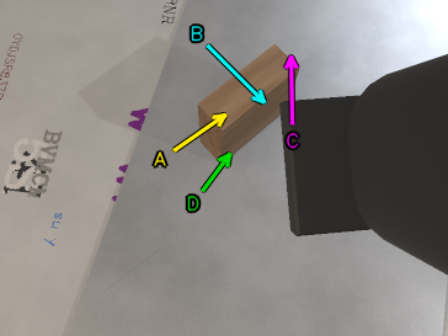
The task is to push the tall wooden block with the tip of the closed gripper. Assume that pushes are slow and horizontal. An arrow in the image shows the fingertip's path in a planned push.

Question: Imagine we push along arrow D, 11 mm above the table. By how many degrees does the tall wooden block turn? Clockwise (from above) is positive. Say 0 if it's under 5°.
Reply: 0
